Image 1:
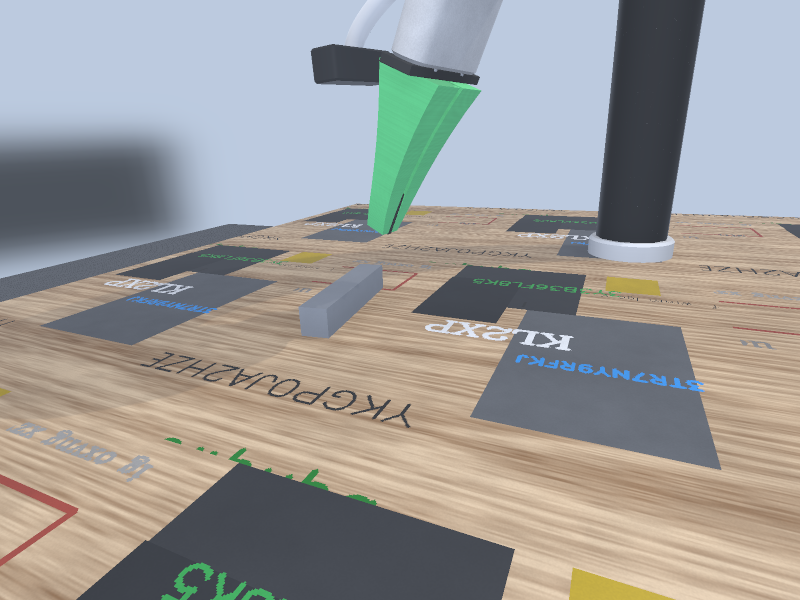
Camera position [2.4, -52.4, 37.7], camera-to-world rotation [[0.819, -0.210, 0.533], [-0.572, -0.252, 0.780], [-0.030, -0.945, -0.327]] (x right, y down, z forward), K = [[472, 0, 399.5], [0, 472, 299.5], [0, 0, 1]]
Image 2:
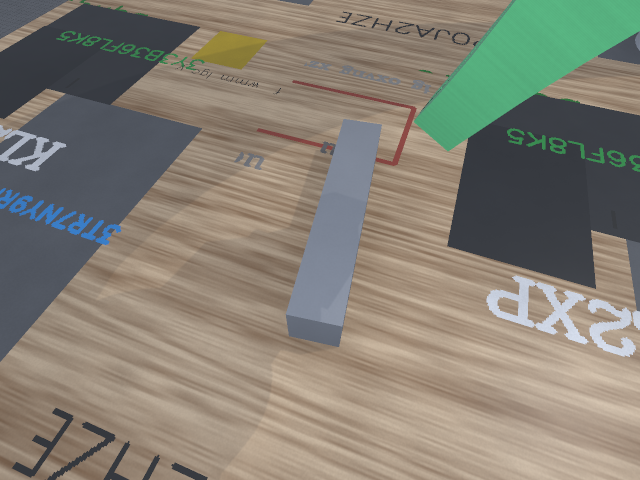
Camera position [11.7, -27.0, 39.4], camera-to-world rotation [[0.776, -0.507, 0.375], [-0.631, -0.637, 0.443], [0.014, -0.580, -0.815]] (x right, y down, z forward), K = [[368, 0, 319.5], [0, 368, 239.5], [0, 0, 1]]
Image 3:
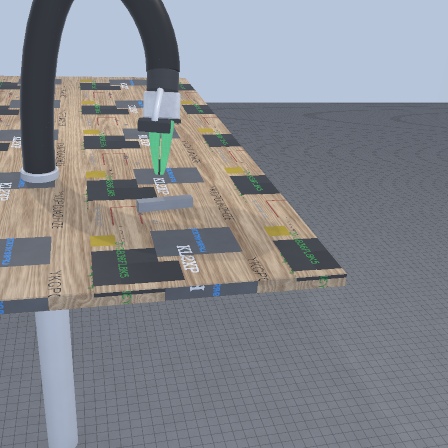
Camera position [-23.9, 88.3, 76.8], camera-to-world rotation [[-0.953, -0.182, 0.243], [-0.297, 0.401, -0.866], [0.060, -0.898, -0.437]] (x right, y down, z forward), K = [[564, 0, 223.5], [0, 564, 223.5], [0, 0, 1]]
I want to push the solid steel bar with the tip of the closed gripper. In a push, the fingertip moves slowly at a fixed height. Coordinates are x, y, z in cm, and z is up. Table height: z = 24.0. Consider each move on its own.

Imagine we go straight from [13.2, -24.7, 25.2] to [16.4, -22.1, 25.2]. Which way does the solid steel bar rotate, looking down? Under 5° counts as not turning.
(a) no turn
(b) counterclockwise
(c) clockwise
a

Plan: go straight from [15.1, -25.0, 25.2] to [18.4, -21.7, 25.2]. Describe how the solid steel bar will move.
It slides along with almost no turn.

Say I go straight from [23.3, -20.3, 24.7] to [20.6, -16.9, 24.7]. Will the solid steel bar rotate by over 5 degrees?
Yes.

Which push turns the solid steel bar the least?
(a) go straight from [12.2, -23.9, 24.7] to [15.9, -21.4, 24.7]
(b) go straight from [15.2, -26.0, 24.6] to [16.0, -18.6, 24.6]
(a)

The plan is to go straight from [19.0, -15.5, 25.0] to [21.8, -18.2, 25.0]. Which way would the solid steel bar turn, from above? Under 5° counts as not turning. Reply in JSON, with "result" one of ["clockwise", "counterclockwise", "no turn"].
{"result": "clockwise"}

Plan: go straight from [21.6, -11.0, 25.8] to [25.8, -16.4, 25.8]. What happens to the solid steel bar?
It slides, and turns clockwise by about 30° (seen from above).

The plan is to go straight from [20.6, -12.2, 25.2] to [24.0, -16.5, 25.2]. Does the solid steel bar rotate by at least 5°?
Yes

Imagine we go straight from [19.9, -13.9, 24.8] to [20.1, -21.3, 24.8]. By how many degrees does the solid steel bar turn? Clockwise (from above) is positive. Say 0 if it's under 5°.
19
